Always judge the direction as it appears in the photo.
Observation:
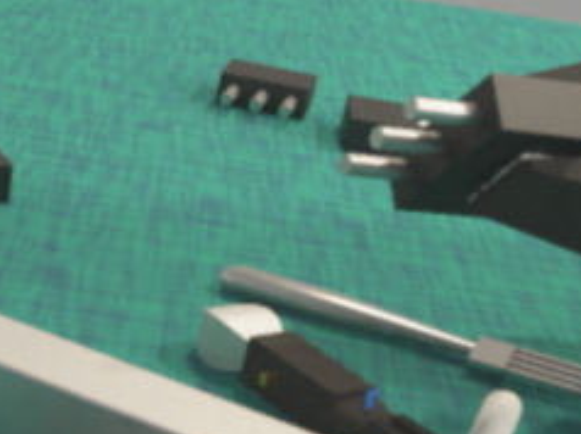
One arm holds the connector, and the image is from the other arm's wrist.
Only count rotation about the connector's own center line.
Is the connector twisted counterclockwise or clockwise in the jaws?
Clockwise
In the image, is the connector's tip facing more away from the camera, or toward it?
Toward
